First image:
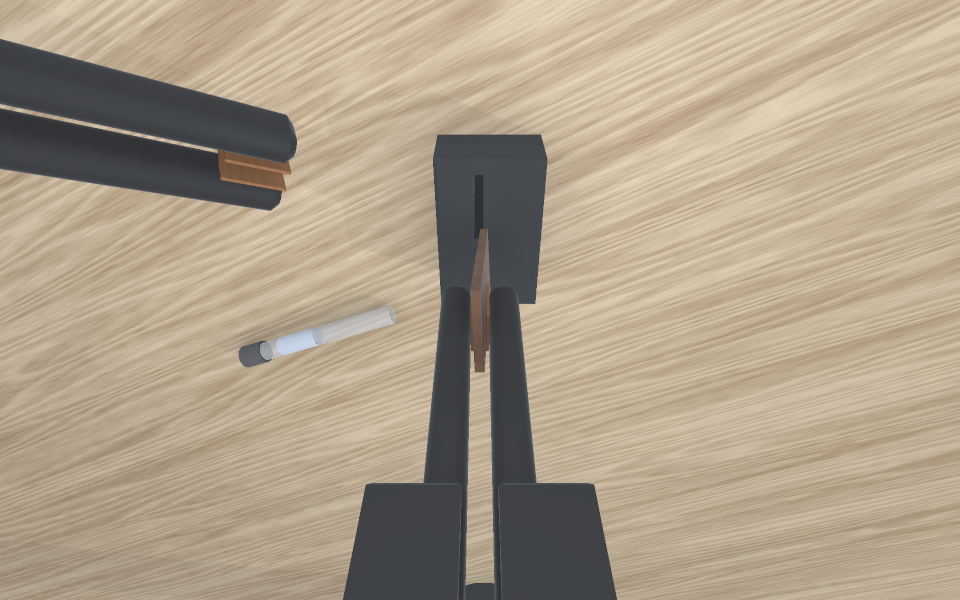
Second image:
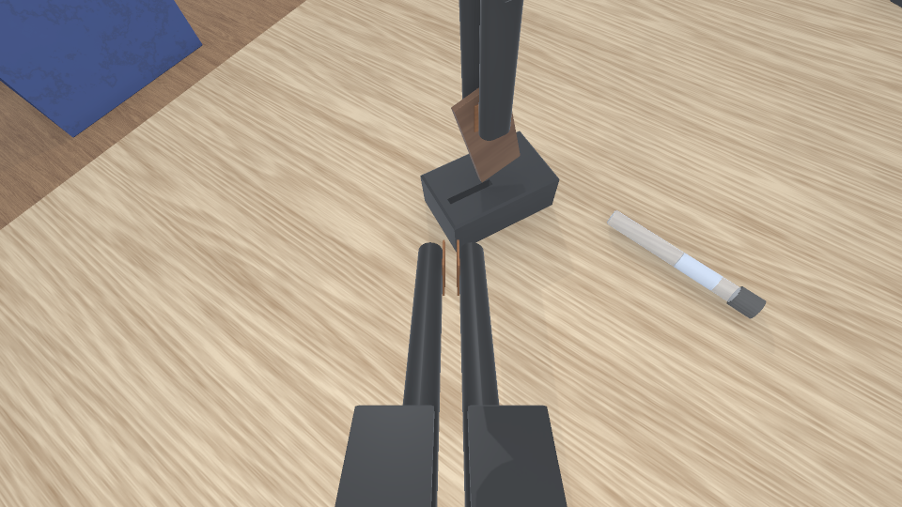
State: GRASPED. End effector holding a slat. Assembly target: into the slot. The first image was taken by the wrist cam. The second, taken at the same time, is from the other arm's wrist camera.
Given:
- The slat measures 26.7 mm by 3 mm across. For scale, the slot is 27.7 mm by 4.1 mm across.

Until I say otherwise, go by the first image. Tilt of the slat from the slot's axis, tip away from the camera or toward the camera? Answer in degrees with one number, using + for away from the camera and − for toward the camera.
+14

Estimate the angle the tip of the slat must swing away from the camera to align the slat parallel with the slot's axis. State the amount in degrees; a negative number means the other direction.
-14

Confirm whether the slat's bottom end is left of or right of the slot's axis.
Right

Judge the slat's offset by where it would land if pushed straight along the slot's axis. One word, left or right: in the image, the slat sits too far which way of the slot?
right

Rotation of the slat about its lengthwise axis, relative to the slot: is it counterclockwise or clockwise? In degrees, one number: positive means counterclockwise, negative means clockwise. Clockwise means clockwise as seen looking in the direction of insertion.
+3

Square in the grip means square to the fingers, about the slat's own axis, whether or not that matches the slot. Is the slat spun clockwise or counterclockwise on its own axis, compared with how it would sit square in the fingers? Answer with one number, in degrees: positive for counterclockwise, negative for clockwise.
+3

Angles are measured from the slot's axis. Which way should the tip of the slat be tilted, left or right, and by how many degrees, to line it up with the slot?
Left, 2 degrees

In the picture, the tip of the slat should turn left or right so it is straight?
left

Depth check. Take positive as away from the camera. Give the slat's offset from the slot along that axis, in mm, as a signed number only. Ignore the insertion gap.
+20.9

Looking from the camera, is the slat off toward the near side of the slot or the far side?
Far side
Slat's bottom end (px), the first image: (485, 259)
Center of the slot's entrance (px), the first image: (478, 208)
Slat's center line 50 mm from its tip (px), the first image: (480, 309)
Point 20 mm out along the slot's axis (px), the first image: (478, 233)
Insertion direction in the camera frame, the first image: [0.00, -0.61, 0.79]
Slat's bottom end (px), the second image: (499, 167)
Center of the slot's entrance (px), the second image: (470, 191)
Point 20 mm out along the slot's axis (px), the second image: (469, 169)
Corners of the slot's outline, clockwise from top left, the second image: (447, 199), (489, 179), (492, 184), (450, 204)
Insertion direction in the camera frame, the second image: [0.05, 0.45, 0.89]
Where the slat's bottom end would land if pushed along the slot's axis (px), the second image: (499, 173)
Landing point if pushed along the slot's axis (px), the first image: (485, 252)

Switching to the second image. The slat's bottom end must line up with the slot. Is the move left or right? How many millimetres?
Left, 16.3 mm

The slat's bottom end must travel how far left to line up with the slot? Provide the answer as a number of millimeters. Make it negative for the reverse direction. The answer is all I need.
+16.3
